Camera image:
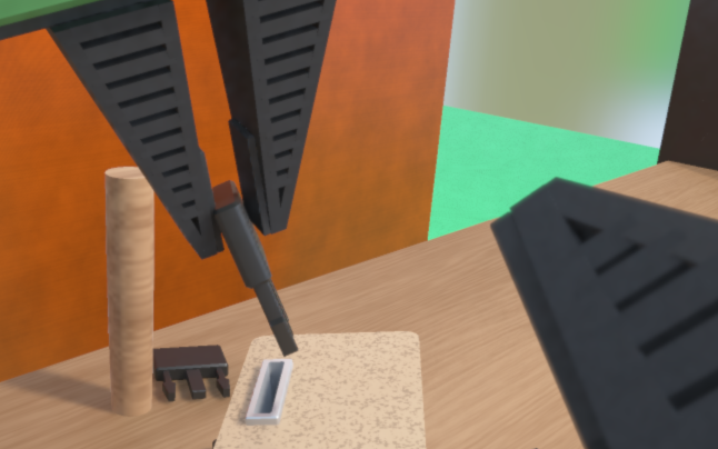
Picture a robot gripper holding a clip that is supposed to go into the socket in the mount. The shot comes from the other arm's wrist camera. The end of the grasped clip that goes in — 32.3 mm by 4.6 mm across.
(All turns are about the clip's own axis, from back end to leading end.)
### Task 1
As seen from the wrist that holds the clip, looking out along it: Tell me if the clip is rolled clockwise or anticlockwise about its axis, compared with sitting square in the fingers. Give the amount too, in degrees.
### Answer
16° clockwise
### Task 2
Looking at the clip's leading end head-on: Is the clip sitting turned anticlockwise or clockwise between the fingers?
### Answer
Anticlockwise
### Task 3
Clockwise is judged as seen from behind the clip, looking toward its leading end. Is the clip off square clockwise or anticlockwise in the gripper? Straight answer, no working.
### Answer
Clockwise
